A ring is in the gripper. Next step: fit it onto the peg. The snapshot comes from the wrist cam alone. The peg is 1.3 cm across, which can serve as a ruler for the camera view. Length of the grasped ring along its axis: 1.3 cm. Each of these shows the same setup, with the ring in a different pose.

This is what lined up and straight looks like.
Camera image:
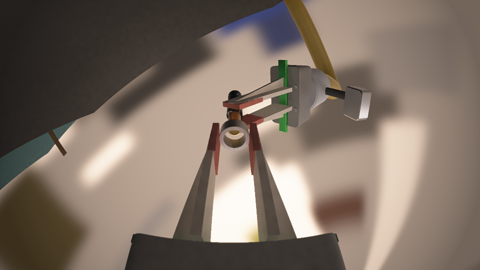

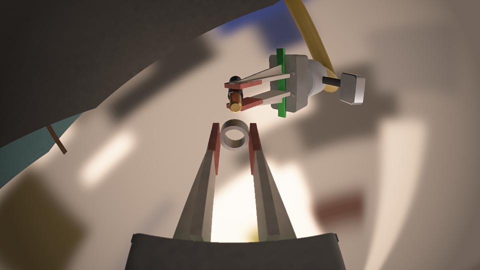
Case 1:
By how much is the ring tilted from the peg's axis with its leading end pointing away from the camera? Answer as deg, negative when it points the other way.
3
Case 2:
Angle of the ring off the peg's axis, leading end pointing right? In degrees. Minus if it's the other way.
4
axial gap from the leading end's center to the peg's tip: 21.9 mm

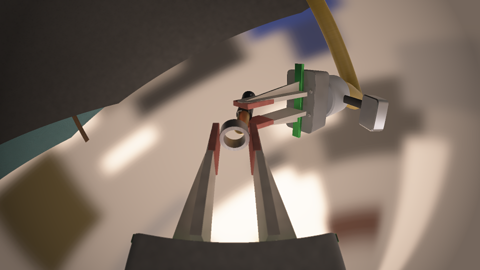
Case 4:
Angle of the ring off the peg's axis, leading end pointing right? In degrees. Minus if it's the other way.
-9
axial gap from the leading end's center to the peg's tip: 3.0 mm
